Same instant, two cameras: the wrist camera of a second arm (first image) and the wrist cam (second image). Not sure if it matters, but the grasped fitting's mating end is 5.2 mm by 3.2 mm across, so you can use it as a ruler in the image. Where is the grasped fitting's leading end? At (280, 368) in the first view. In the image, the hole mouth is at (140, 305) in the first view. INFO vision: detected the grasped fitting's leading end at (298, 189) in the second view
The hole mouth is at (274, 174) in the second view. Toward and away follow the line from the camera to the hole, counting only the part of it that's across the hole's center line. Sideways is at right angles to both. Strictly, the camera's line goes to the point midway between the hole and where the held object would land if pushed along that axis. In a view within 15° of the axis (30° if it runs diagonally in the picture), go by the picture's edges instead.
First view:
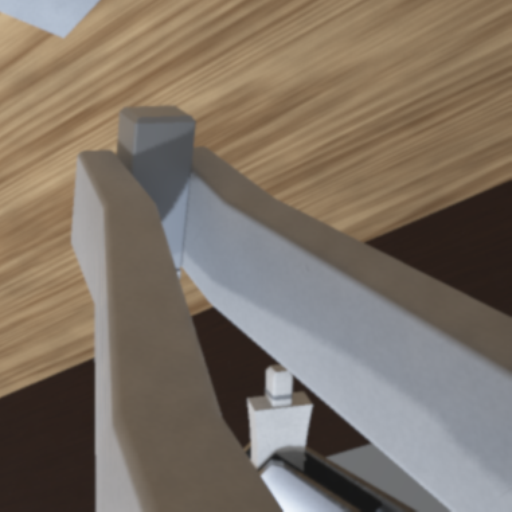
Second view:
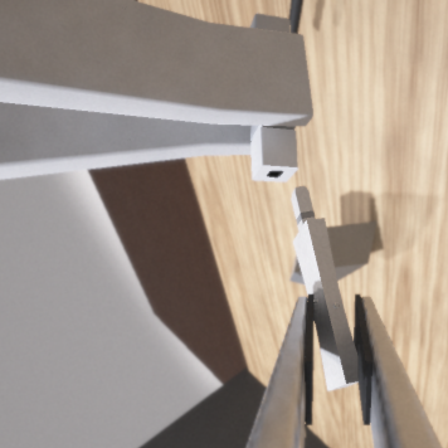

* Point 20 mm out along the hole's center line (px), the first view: (134, 381)
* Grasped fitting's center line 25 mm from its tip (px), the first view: (277, 448)
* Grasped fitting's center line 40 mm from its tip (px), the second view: (339, 360)
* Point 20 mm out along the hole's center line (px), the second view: (278, 241)
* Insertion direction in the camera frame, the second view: [-0.06, -0.99, 0.11]
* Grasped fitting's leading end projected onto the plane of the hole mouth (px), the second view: (294, 127)
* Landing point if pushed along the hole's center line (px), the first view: (289, 309)

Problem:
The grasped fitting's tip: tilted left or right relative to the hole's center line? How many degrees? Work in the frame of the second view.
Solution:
Left, 9.6°

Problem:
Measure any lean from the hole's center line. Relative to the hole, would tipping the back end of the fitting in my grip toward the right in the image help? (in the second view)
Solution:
No

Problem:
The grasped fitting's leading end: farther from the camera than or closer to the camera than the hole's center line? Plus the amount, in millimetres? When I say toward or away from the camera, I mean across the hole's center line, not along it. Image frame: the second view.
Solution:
Closer, 31.4 mm

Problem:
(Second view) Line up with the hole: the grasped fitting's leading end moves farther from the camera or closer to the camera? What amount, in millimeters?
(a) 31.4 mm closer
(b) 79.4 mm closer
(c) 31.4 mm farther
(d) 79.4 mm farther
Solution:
c

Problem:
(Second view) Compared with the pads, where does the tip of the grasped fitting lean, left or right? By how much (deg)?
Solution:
Left, 13.0°

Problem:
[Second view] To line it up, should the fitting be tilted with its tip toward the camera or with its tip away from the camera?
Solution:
Tilt it 6.7° with its tip toward the camera.
